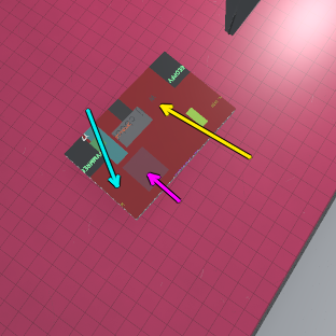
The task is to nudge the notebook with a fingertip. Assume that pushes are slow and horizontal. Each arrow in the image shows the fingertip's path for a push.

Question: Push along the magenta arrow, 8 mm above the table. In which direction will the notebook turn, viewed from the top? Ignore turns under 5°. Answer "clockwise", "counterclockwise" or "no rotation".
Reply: clockwise
